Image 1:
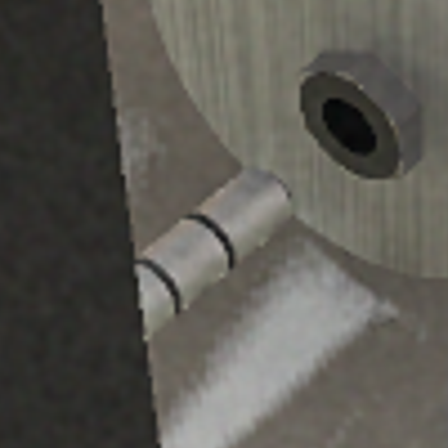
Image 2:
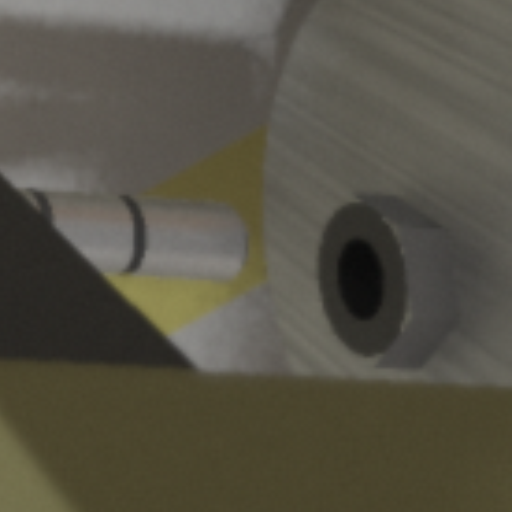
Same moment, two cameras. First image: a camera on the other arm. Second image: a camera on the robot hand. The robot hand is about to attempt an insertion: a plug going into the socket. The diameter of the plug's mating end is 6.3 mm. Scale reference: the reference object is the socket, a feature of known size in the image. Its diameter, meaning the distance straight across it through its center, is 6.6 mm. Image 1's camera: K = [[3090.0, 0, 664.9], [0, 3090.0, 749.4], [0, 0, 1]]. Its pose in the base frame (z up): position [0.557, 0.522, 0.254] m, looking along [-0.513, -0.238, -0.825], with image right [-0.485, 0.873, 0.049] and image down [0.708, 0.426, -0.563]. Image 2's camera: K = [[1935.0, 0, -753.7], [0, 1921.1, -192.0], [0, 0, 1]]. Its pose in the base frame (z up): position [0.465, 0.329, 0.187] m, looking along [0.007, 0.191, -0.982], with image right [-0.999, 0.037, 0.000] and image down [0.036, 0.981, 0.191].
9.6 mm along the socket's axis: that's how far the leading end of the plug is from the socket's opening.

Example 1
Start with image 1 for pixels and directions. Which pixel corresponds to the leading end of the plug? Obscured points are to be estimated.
(273, 190)

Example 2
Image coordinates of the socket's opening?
(349, 126)

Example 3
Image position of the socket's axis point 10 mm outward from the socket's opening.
(284, 186)

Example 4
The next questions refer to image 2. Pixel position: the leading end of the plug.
(233, 242)

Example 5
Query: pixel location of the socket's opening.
(360, 279)

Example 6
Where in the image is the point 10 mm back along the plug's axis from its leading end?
(113, 234)

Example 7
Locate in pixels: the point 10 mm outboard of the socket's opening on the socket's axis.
(237, 272)

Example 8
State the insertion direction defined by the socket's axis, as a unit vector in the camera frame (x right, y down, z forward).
[1.00, 0.05, 0.01]

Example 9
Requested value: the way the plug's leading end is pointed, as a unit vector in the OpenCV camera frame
[1.00, 0.08, 0.05]

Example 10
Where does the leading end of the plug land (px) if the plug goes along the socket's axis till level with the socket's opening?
(351, 248)

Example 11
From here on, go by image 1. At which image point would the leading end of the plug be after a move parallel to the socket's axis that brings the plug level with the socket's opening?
(335, 133)

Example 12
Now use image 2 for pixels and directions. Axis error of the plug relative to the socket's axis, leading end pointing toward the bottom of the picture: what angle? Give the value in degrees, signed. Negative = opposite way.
1

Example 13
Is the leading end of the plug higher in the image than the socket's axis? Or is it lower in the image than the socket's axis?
higher

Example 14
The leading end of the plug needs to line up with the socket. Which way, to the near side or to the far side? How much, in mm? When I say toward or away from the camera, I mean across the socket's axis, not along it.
near side, 1.1 mm

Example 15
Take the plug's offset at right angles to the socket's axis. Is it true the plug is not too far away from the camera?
No

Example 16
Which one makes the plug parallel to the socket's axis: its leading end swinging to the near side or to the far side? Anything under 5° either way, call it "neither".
neither
